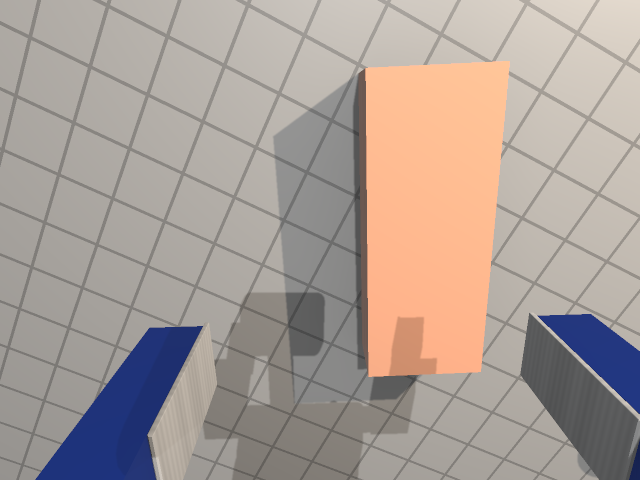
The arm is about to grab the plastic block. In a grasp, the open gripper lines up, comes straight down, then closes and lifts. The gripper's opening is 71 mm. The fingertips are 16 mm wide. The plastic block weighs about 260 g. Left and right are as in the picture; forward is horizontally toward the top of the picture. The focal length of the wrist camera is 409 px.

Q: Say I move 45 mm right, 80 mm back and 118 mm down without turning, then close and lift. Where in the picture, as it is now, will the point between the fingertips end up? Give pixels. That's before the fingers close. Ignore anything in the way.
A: [418, 353]

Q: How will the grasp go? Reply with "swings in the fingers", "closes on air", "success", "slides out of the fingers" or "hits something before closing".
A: success
